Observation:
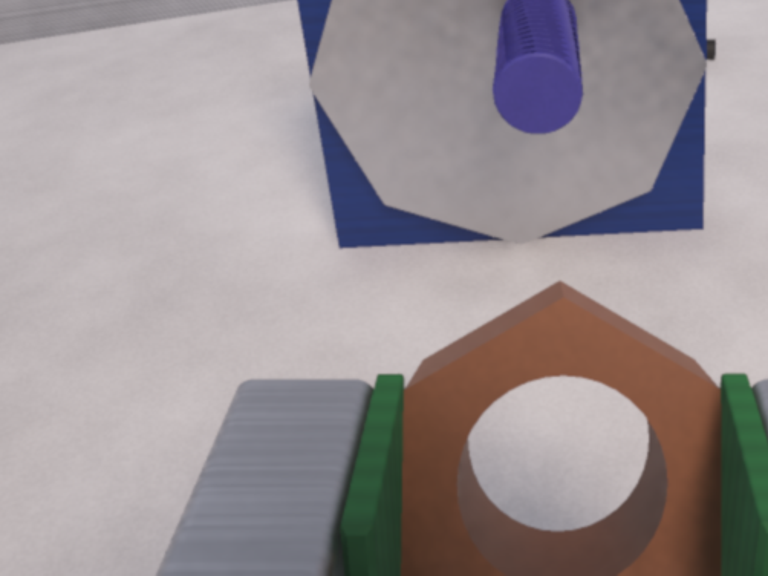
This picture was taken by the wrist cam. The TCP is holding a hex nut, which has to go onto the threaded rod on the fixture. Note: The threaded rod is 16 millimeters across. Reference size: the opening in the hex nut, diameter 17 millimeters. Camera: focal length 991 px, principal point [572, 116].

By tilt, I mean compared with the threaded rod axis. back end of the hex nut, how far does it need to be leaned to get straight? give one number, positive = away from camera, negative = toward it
+29°
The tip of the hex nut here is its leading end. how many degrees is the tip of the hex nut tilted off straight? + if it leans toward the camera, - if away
-29°
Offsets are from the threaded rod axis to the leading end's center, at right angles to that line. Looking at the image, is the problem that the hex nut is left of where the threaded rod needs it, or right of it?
It's right of it.
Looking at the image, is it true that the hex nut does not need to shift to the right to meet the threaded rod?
Yes
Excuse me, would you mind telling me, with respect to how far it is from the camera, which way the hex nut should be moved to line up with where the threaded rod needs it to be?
Farther from the camera
